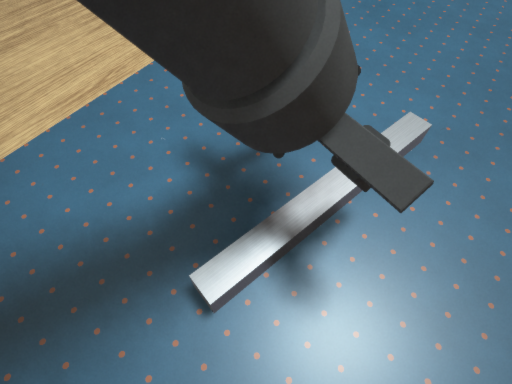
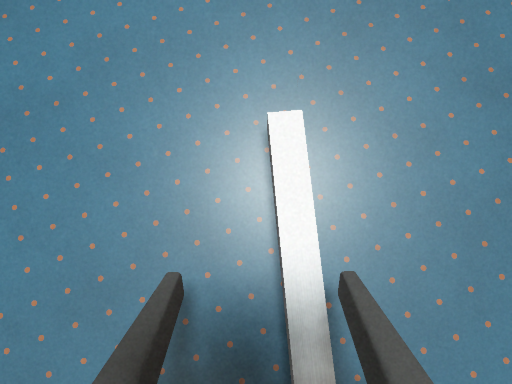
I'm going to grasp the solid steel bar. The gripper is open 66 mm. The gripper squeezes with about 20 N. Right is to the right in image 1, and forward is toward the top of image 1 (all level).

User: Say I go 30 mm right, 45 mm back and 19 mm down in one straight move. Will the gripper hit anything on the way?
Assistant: Yes.
